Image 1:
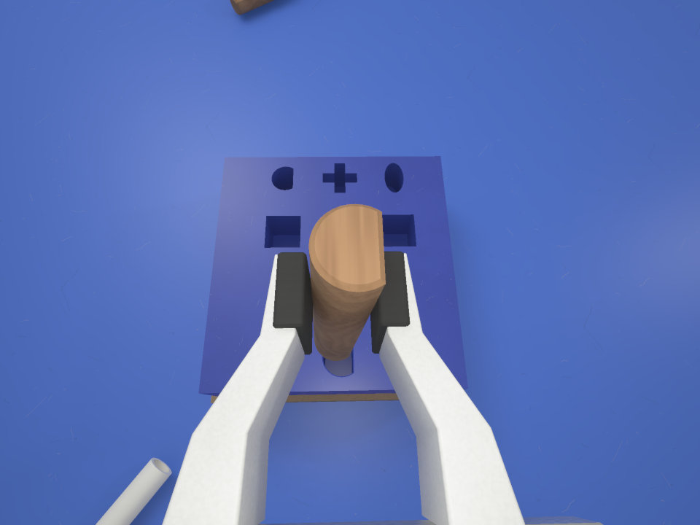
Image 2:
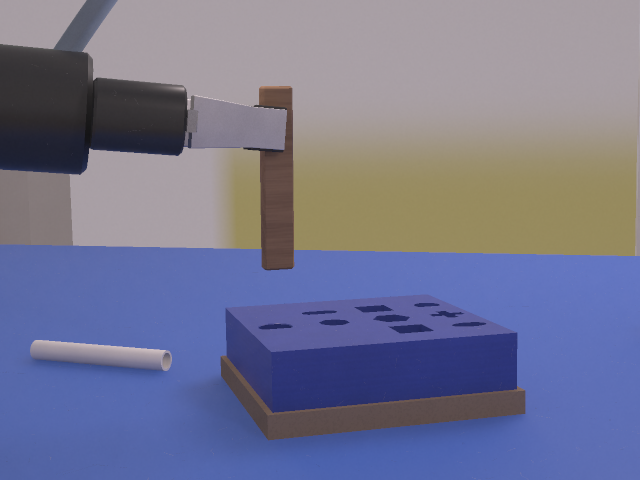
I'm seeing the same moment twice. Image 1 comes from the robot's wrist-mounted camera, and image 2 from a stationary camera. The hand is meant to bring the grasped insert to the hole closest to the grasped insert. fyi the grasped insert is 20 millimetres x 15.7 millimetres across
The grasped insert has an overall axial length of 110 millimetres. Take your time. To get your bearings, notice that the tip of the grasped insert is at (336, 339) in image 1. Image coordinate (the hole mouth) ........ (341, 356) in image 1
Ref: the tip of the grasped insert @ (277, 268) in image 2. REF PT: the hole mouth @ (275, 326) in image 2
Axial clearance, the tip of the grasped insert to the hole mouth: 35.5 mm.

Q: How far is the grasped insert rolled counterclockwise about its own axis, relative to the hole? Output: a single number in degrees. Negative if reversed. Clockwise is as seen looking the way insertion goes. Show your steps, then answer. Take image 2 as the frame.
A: Across its tip, its midline runs from (263, 269) to (291, 267)
Matched to the hole, that would run from (263, 269) to (291, 267)
So it's rolled about 0°
Final answer: 0
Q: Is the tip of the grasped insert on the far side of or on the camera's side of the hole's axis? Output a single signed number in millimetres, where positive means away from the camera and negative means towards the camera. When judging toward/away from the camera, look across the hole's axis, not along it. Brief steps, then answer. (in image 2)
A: Tip at (277, 268), hole at (275, 326)
Gap along the axis ≈ 35.5 mm
Pushed straight in, it lands at (279, 325)
Its miss has a component of 1.0 px away from the camera
Scale that way ≈ 0.33 px/mm
Offset = 1.0 / 0.33 = 3.0 mm
Final answer: 3.0
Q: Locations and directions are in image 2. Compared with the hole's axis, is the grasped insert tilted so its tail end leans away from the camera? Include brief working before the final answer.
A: If it were straight, the grasped insert would be seen about 82° from end-on
It's seen about 79° from end-on
Its tail end leans 82 - 79 = 3° towards the camera, so its tip points away from the camera
Final answer: No
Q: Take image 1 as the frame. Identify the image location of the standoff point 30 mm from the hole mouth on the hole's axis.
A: (341, 347)
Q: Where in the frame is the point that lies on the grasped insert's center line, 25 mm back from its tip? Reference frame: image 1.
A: (338, 328)
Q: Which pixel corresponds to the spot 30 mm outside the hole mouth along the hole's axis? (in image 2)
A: (274, 278)
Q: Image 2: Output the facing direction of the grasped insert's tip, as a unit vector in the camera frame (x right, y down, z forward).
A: [0.01, 0.99, 0.17]
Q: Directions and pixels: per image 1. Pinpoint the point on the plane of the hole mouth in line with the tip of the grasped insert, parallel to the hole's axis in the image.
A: (337, 351)
